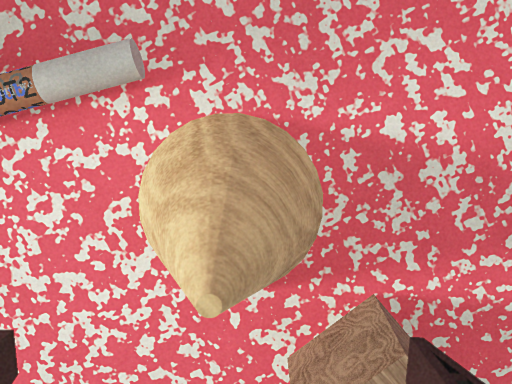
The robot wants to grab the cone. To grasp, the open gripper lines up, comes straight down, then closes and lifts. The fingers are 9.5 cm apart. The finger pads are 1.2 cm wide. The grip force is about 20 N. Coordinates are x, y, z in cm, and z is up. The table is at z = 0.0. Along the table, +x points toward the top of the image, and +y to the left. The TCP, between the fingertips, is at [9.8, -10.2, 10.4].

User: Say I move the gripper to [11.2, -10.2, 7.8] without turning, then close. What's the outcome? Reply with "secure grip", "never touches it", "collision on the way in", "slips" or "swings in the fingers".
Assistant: secure grip

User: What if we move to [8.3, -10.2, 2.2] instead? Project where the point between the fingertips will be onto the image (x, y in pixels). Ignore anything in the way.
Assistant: [230, 278]

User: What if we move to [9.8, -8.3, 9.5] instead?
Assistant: [141, 337]
